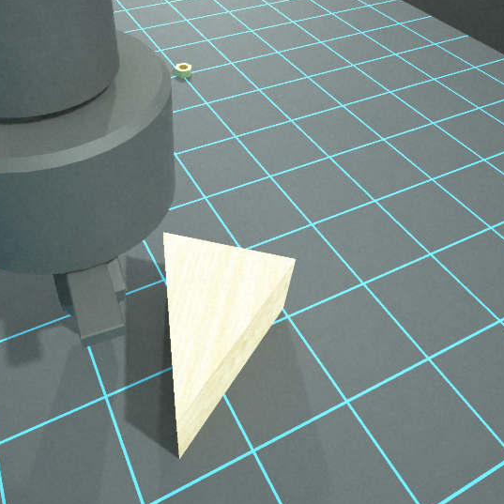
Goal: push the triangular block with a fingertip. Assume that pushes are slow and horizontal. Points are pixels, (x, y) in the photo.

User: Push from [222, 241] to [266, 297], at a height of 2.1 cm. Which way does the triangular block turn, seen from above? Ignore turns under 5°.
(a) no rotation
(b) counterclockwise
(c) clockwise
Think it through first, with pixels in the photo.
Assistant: In the photo, it goes mostly down.
The center of mass is at [212, 319].
The push's line passes right of the center of mass.
Pushing down, right of the center of mass, turns it clockwise.
Answer: c
